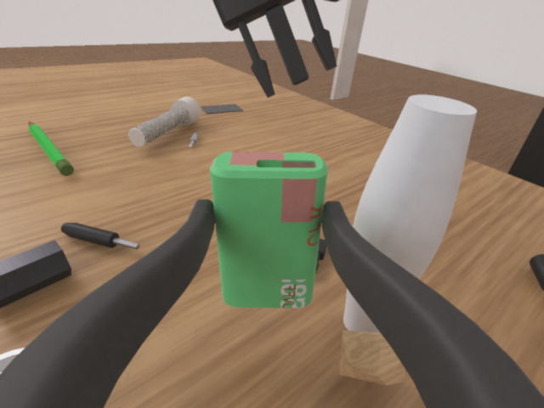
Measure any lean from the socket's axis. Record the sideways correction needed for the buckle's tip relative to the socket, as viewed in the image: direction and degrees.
Left, 25°
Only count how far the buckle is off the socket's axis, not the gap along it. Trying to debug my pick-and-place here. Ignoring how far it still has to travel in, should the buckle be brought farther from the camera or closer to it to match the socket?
Farther
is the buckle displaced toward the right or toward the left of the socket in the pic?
toward the right
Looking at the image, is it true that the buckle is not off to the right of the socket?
No
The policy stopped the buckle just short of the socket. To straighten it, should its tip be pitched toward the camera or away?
Its tip should be pitched away from the camera.
